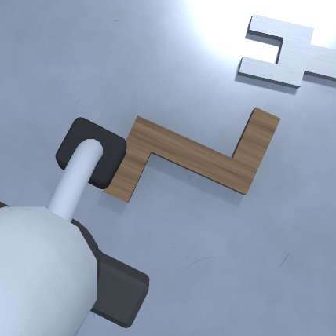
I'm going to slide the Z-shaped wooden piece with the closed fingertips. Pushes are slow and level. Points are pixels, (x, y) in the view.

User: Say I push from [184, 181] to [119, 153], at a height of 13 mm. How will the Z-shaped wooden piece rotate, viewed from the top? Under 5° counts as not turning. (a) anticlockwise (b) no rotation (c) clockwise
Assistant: c

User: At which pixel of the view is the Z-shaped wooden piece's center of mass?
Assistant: [191, 155]
